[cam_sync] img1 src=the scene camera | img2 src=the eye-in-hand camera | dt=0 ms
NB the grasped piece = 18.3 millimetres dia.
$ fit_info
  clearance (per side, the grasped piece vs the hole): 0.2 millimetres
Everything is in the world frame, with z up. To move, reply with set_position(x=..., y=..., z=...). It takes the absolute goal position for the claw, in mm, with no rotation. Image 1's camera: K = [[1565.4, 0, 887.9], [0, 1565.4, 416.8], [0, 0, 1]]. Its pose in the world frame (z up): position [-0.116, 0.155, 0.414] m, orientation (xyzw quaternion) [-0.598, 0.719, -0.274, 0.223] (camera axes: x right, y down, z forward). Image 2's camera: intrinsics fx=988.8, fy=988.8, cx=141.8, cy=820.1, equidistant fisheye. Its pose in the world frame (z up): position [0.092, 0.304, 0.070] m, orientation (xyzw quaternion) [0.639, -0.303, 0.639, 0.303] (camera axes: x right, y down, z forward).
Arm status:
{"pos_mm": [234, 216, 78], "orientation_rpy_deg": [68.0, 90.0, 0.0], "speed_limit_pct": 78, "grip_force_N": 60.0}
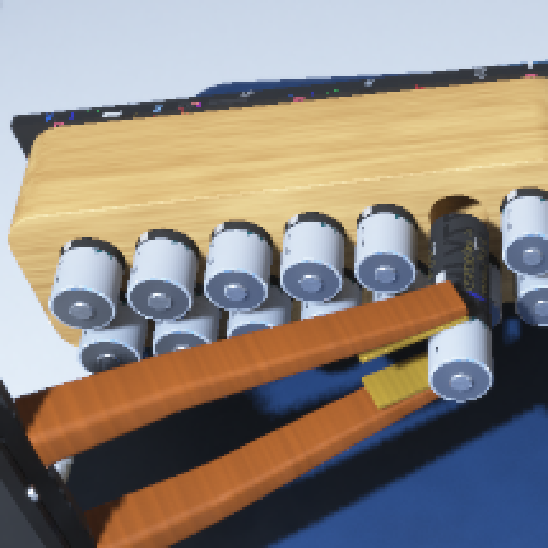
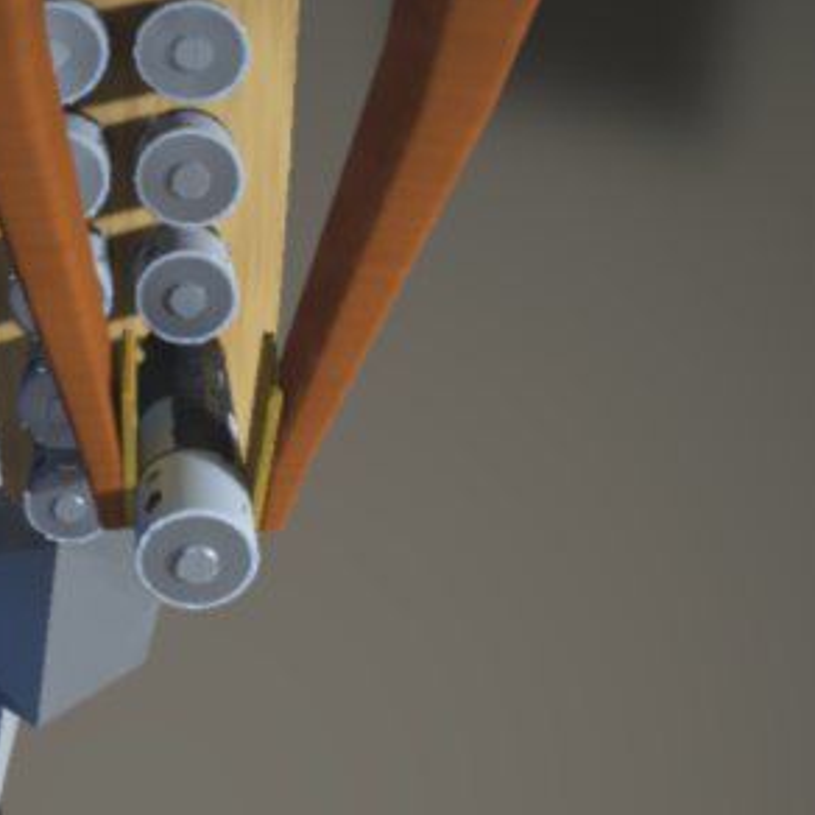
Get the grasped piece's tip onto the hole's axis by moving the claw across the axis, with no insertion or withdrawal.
set_position(x=234, y=216, z=78)
